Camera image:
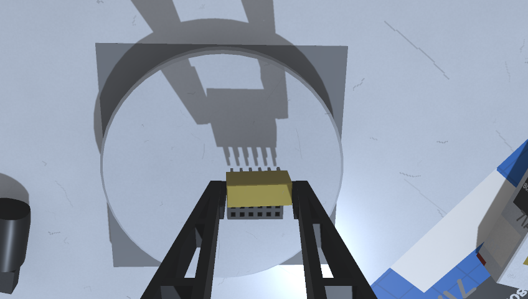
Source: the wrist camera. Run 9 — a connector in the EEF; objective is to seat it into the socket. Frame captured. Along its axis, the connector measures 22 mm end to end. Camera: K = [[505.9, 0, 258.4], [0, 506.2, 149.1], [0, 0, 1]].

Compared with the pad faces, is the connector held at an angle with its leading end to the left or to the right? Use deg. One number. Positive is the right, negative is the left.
-5
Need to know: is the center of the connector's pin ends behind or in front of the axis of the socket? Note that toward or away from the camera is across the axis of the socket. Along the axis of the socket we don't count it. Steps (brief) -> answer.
Leading end at (254, 173), socket at (255, 210)
Gap along the axis ≈ 2.7 mm
Pushed straight in, it lands at (254, 170)
Its miss has a component of 39.4 px toward the viewer
Scale that way ≈ 2.38 px/mm
Offset = 39.4 / 2.38 = 16.6 mm
So: In front
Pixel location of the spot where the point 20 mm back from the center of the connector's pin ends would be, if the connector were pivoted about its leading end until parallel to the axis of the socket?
(257, 194)
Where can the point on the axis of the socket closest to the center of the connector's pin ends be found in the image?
(255, 213)
